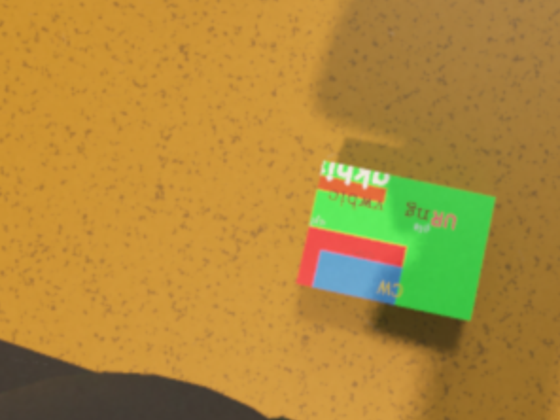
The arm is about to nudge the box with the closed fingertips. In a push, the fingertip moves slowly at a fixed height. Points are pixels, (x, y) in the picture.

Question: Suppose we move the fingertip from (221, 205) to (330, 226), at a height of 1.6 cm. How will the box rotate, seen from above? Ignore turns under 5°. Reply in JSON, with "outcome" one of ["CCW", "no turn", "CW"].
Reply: {"outcome": "no turn"}
